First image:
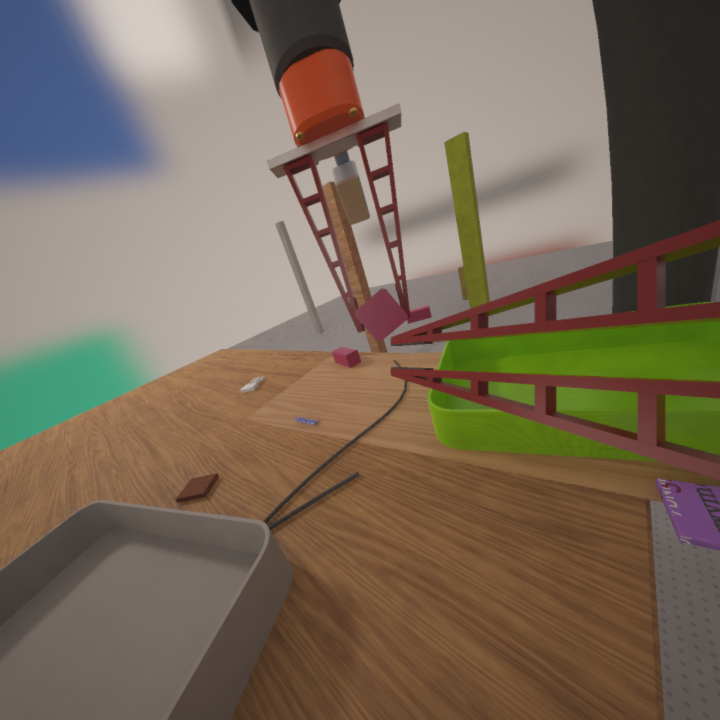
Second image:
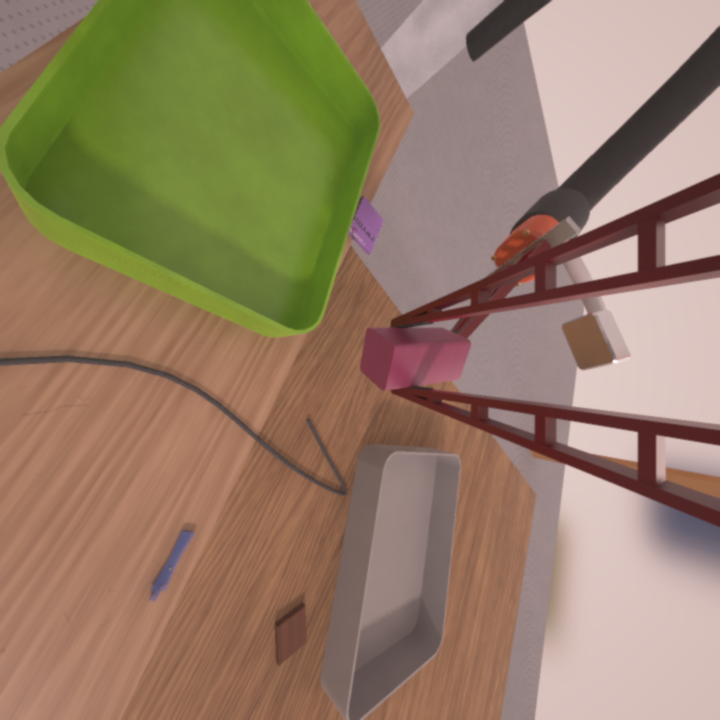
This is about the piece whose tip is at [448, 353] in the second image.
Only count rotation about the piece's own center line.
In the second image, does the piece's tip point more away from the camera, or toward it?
Away

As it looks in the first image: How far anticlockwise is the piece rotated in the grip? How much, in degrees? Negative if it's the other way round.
24.4
